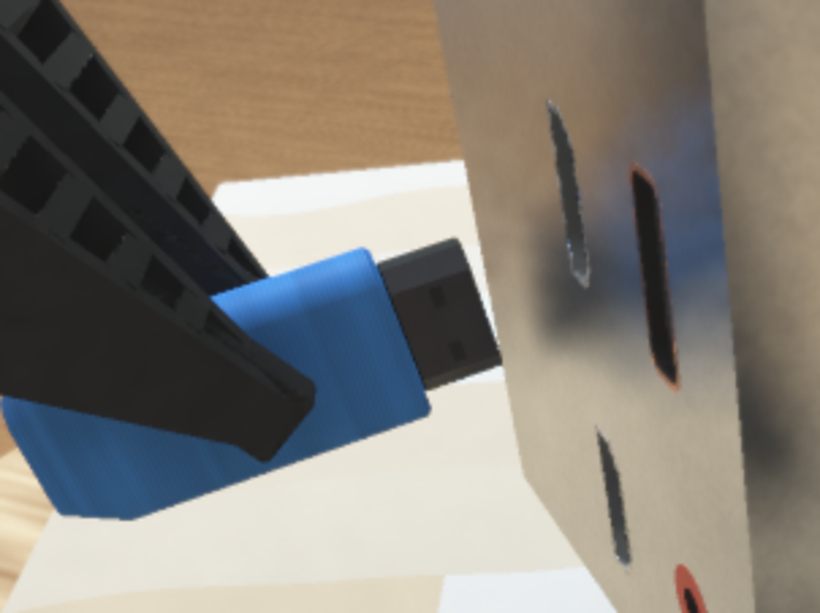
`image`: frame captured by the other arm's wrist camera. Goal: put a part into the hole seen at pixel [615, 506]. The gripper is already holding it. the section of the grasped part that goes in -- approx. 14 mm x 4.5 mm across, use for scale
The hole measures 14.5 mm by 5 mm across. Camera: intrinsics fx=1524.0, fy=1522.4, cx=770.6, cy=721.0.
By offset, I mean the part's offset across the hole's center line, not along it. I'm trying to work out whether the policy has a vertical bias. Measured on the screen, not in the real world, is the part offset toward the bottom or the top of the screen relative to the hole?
Top

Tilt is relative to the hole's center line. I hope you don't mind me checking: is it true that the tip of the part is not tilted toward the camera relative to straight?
No

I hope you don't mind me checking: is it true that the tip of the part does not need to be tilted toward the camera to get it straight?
Yes

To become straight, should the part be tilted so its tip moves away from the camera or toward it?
It should be tilted so its tip moves away from the camera.

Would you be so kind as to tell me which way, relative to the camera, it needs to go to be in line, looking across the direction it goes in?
Toward the camera

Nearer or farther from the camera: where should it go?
nearer

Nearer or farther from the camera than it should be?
farther

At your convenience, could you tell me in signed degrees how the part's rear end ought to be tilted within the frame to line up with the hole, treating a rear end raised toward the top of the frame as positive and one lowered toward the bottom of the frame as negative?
+5°

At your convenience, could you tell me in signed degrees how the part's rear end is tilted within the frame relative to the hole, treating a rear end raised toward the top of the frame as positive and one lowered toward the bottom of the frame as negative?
-5°

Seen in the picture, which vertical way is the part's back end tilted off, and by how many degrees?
Down, 5°
